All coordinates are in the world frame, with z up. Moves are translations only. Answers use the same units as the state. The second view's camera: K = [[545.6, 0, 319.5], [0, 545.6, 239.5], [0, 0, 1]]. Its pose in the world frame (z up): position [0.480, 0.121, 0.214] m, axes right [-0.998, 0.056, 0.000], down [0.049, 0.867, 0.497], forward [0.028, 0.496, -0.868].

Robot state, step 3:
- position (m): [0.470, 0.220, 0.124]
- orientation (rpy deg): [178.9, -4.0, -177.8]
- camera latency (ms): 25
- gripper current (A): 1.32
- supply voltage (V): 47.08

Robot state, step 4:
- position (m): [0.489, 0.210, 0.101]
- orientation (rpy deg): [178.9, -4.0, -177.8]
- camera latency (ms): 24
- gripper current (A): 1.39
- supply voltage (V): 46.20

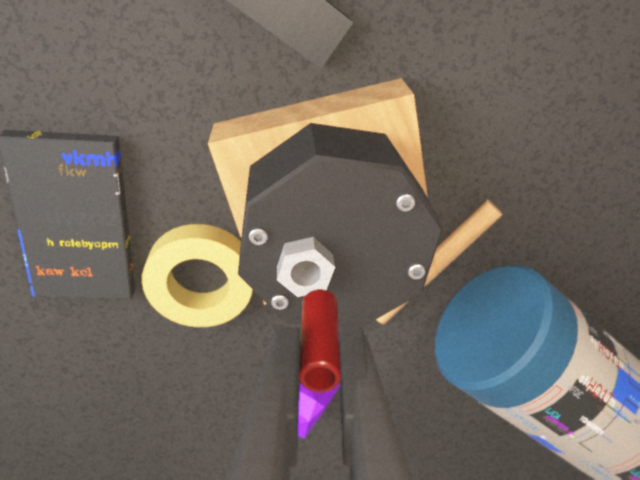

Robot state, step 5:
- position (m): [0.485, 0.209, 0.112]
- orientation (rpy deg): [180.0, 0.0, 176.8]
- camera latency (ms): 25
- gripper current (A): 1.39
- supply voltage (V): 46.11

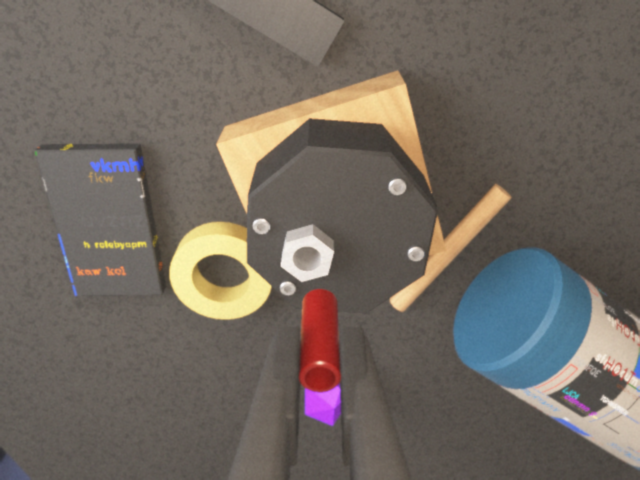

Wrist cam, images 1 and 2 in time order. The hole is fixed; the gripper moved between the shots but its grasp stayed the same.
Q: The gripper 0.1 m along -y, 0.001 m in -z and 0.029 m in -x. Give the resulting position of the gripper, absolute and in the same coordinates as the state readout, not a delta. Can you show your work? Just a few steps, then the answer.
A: Now at [0.485, 0.209, 0.112]
Move by [-0.029, -0.100, -0.001]
x: 0.485 - 0.029 = 0.456
y: 0.209 - 0.100 = 0.109
z: 0.112 - 0.001 = 0.111
Answer: [0.456, 0.109, 0.111]
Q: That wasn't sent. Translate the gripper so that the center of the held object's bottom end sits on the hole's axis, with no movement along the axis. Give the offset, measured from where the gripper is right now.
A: [0.005, 0.008, 0.000]
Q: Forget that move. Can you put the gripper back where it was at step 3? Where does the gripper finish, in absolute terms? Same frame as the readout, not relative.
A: [0.470, 0.220, 0.124]
